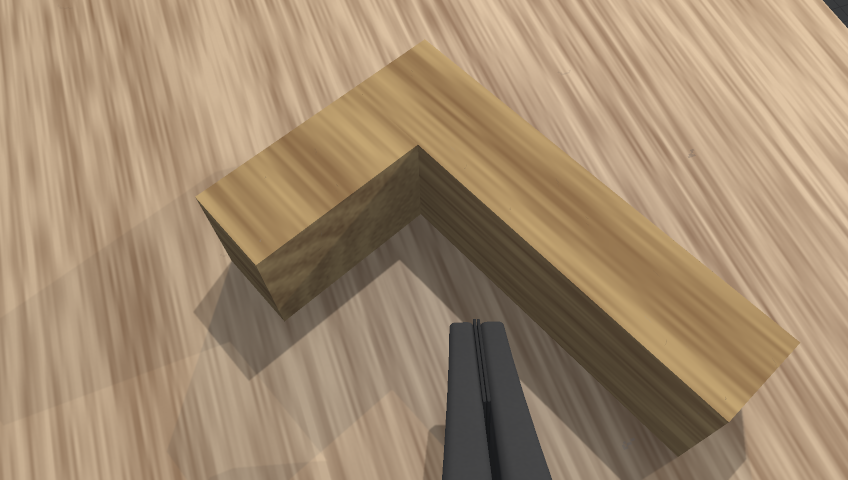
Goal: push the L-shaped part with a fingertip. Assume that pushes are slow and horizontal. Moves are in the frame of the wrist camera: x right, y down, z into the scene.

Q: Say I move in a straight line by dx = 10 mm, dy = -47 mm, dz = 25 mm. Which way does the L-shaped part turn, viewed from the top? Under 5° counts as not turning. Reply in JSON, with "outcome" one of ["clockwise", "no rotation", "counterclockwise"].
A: {"outcome": "counterclockwise"}

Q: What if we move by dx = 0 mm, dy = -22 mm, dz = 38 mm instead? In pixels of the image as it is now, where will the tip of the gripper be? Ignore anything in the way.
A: [465, 250]

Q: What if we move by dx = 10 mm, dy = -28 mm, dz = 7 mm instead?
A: [517, 226]
